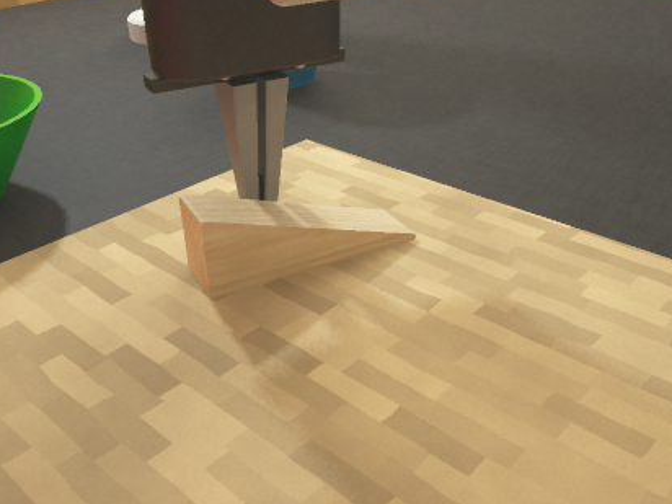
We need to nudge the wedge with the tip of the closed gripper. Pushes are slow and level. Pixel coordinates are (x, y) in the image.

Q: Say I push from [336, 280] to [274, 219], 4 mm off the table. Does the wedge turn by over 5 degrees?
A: Yes.
